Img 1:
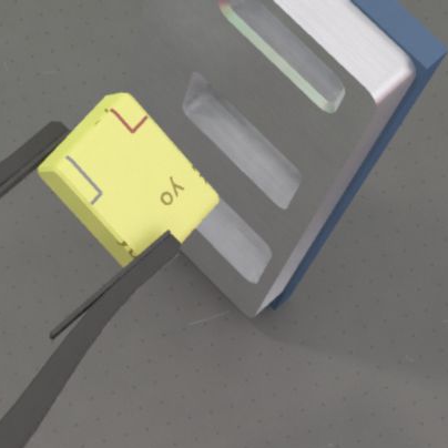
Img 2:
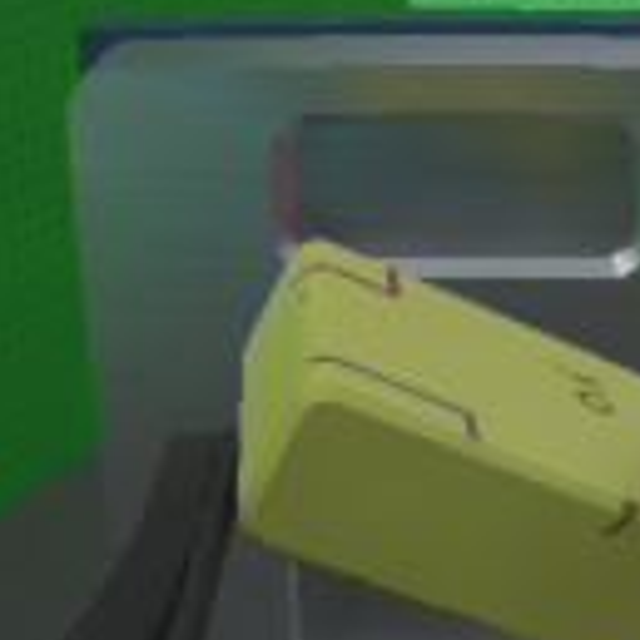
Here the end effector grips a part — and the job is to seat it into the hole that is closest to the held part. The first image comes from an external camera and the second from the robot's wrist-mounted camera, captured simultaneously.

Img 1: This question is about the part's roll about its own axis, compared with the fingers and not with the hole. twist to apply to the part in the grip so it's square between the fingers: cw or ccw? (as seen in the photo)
ccw
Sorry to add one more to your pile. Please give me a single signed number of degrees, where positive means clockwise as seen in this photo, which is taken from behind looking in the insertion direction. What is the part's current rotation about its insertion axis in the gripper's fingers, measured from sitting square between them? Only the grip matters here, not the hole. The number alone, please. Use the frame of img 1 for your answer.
27
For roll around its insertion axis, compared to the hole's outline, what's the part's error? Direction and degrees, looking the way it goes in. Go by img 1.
Clockwise 27°
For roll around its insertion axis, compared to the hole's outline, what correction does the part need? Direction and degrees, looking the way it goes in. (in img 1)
Counterclockwise 27°
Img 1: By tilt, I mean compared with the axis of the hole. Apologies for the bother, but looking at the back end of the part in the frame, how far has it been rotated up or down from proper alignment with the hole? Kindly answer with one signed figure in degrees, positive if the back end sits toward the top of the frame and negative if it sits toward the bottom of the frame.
-6°
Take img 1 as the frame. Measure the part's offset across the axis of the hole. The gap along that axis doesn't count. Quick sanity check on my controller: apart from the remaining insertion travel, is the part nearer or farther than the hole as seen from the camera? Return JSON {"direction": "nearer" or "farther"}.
{"direction": "farther"}
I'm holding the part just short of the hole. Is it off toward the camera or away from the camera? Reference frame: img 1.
It's off away from the camera.
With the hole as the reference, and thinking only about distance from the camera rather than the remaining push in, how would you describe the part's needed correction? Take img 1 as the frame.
Closer to the camera
